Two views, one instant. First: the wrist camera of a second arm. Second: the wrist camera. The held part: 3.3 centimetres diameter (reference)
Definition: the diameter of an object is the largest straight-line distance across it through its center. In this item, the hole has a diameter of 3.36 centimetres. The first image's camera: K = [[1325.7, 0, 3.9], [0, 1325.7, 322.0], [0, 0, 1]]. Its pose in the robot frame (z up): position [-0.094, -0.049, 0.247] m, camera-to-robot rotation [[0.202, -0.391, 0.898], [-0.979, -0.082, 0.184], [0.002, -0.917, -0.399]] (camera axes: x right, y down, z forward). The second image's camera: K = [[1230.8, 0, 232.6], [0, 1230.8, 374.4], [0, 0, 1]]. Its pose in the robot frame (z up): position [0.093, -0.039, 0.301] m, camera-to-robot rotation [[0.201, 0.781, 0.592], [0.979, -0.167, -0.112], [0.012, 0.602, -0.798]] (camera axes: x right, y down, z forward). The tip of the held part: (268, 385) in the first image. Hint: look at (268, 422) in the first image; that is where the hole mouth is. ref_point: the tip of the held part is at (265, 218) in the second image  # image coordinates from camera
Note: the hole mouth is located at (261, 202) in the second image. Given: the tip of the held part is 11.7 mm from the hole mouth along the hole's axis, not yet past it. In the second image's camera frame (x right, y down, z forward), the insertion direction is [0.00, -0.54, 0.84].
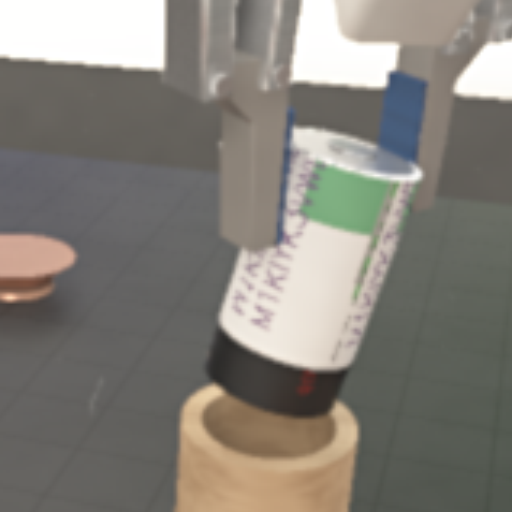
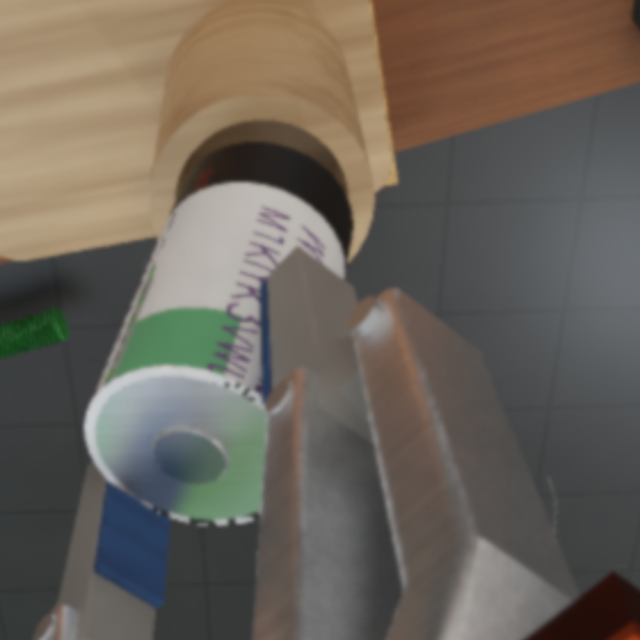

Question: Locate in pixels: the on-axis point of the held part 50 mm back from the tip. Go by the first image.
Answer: (335, 196)

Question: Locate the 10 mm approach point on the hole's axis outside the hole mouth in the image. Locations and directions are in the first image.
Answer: (271, 387)

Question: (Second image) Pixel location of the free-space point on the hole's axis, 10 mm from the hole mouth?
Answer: (262, 225)

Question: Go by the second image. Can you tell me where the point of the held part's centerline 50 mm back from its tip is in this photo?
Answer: (207, 401)

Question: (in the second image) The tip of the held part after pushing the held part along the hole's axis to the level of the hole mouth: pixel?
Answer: (264, 192)

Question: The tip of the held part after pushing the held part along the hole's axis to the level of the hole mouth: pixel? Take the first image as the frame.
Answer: (264, 426)

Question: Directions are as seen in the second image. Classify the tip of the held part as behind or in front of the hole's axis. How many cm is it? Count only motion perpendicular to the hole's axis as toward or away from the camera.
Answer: In front, 0.21 cm

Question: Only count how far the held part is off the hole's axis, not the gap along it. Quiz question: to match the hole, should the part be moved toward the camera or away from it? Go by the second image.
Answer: Away from it

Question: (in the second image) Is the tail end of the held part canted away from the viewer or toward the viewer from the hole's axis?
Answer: Away

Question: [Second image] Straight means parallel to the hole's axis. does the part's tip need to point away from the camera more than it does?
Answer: yes

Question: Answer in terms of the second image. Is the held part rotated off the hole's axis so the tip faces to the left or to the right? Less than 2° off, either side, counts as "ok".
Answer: Right

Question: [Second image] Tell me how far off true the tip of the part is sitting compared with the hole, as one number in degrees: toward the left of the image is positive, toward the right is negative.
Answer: -12°
